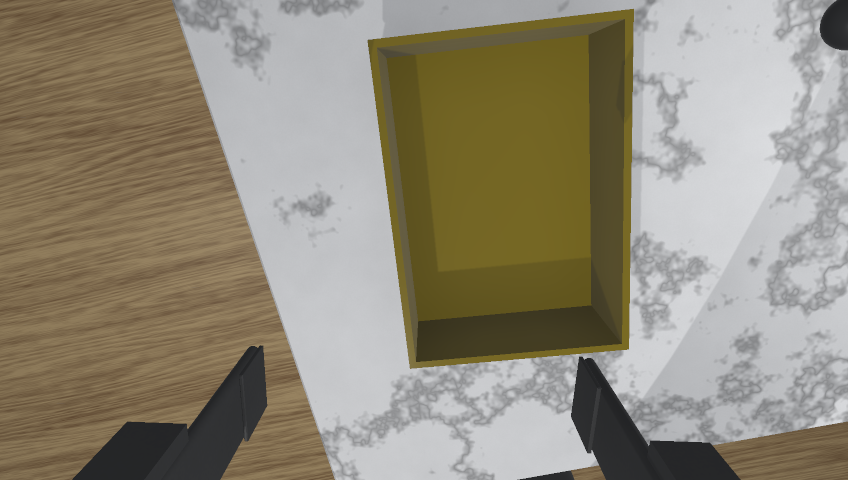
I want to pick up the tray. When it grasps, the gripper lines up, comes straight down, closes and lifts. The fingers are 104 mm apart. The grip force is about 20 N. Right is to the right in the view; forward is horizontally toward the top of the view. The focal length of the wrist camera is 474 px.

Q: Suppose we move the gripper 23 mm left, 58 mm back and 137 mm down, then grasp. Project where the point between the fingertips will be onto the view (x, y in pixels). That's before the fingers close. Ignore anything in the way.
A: [388, 341]

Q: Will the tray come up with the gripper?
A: No.

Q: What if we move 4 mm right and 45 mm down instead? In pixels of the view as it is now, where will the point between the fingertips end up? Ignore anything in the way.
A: [431, 322]

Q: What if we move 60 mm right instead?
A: [599, 382]

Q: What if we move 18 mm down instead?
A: [420, 354]

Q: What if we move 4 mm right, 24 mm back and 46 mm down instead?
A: [431, 370]
